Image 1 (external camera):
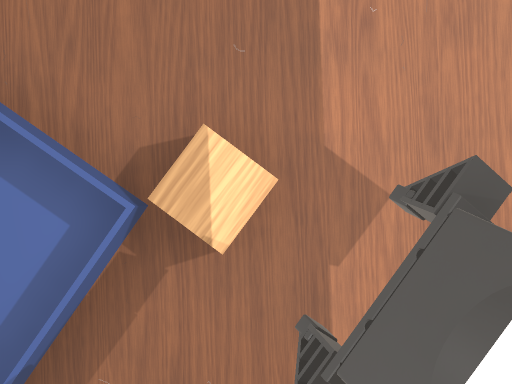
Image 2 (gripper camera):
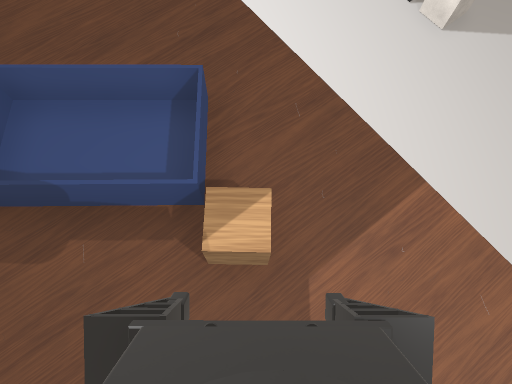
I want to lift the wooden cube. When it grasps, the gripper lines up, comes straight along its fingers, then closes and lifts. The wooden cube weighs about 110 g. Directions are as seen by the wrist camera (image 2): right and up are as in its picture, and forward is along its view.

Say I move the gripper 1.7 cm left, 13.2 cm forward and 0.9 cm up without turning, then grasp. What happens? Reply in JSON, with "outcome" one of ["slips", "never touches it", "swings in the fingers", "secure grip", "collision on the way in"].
{"outcome": "secure grip"}

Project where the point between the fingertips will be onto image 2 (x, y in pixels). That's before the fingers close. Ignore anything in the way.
(236, 245)
